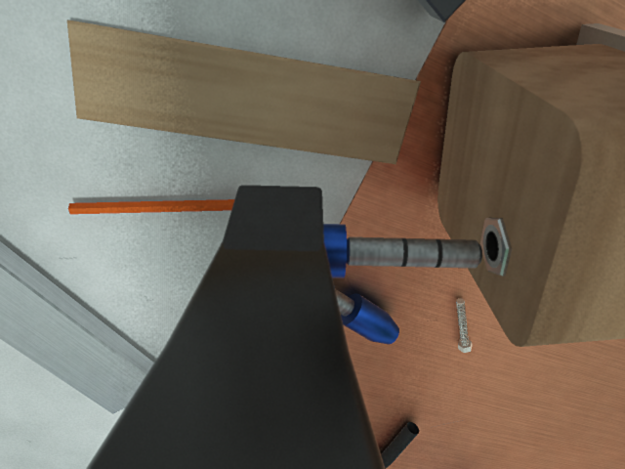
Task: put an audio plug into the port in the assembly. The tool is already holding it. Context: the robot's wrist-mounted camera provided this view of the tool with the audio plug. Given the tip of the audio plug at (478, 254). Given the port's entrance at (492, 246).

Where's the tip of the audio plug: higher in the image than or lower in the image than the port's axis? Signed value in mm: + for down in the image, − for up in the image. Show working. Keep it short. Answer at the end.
Tip at (478, 254), port at (492, 246)
Gap along the axis ≈ 2.1 mm
Pushed straight in, it lands at (487, 253)
Its miss has a component of 7.0 px down in the image
Scale that way ≈ 4.55 px/mm
Offset = 7.0 / 4.55 = 1.5 mm
Answer: +1.5
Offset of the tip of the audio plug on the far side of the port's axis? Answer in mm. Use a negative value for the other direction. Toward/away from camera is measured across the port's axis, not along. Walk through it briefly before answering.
Tip at (478, 254), port at (492, 246)
Gap along the axis ≈ 2.1 mm
Pushed straight in, it lands at (487, 253)
Its miss has a component of 4.9 px farther from the camera
Scale that way ≈ 1.89 px/mm
Offset = 4.9 / 1.89 = 2.6 mm
Answer: +2.6
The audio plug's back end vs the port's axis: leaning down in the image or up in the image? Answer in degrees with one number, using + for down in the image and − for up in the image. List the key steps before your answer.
Tip at (478, 254)
30 mm back along its center line: (344, 251)
If it were straight, that would be at (344, 263)
The difference has a component of 12.9 px up in the image
At about 4.53 px/mm, that's 12.9 / 4.53 = 2.8 mm
Its back end leans asin(2.8 / 30) = 5° that way, so its tip points down in the image
Answer: -5
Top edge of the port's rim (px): (490, 230)
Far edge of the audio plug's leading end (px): (475, 254)
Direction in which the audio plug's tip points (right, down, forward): [1.00, 0.02, 0.02]
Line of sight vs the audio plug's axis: 69 deg
